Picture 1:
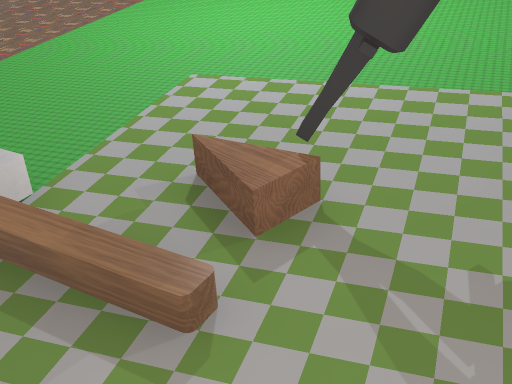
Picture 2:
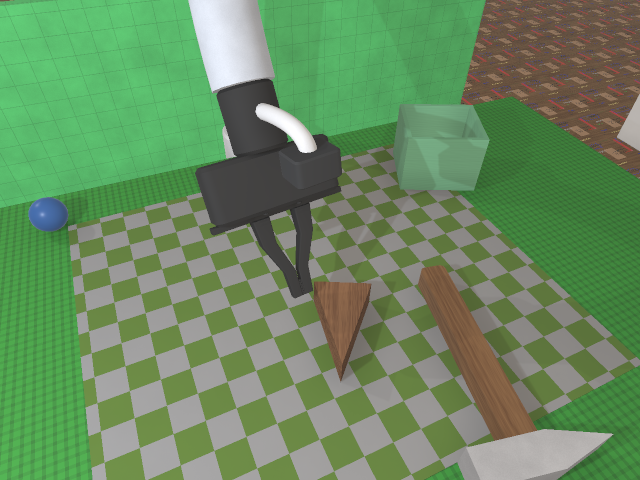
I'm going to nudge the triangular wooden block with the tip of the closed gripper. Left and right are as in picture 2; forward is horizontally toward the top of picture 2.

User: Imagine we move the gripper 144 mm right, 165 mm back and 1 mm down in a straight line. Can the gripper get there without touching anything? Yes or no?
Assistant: Yes
